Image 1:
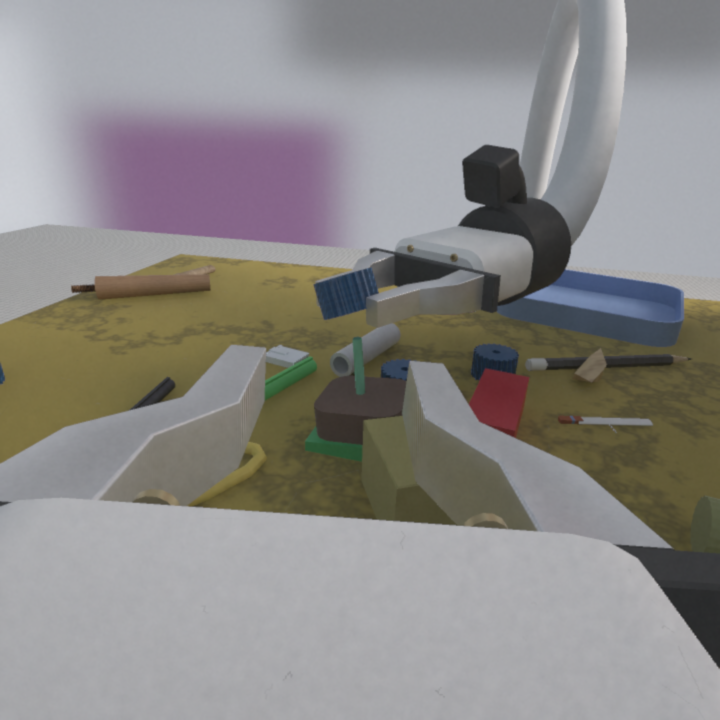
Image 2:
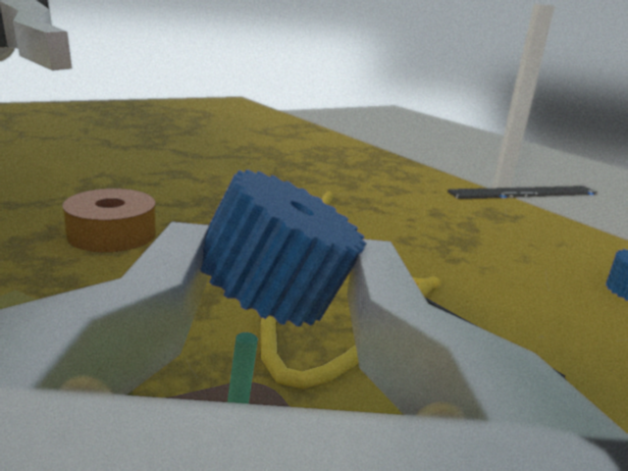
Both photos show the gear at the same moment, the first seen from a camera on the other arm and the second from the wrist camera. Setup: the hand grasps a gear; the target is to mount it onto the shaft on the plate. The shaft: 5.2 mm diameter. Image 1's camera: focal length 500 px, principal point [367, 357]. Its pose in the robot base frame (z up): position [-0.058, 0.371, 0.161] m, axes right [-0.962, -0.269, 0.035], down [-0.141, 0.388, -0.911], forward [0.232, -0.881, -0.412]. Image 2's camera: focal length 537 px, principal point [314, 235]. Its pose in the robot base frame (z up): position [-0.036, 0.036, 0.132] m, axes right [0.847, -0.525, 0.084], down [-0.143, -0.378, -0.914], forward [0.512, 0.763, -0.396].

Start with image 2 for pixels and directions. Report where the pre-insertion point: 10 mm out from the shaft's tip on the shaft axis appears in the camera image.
[252, 299]
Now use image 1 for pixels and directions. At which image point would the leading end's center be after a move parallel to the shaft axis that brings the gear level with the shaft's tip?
[354, 337]
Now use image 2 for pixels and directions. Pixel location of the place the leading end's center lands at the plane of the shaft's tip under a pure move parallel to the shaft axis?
[253, 337]
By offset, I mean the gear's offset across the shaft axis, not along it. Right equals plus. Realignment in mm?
-2 mm
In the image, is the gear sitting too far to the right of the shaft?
Yes
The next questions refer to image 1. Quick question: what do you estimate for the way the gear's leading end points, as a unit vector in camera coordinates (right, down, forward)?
[0.28, 0.95, 0.14]
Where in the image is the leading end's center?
[352, 311]
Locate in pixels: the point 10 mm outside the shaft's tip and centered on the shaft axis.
[355, 320]
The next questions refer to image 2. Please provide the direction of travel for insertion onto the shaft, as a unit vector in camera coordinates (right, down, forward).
[-0.16, 0.92, 0.35]
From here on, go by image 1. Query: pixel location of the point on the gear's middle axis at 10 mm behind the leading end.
[347, 293]
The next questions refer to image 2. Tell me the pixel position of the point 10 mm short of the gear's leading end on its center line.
[282, 244]
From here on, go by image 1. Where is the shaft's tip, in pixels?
[357, 338]
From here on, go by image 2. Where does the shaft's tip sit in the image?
[247, 337]
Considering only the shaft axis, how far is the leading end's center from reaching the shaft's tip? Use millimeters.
15 mm
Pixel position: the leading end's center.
[261, 280]
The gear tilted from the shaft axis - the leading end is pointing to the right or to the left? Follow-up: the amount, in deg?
left, 19°
